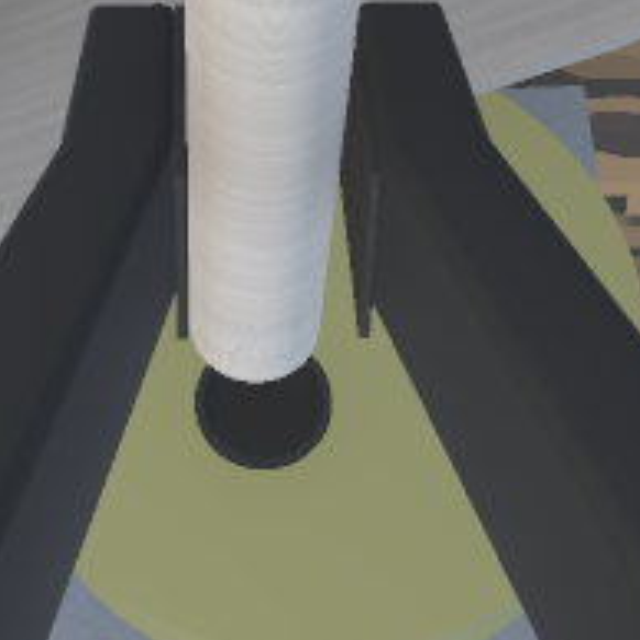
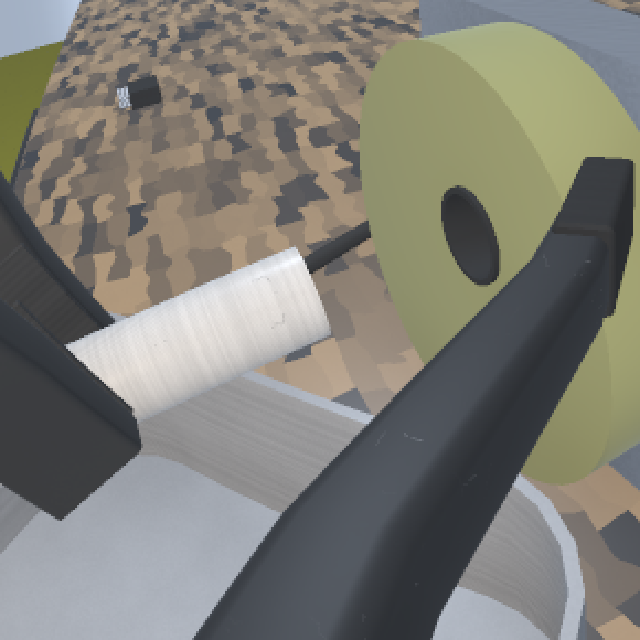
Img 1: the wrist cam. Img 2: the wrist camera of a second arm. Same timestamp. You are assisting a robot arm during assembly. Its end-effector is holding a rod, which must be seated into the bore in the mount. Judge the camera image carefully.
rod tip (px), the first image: (254, 323)
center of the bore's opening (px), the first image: (263, 400)
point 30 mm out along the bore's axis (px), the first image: (256, 329)
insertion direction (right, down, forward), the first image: [0.08, 0.51, 0.86]
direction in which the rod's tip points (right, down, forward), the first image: [0.02, 0.58, 0.81]
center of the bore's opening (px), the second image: (466, 237)
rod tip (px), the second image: (311, 291)
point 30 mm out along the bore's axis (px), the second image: (339, 286)
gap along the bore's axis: 36 mm
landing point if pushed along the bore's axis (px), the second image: (466, 231)
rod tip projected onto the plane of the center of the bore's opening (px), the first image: (263, 408)
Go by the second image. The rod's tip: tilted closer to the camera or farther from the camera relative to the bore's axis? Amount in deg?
6 degrees closer
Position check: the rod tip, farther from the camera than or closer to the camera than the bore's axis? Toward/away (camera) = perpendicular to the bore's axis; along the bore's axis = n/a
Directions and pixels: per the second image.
closer
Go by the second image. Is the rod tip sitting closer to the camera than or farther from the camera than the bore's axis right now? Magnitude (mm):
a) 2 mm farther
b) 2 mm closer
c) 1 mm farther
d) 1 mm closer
d
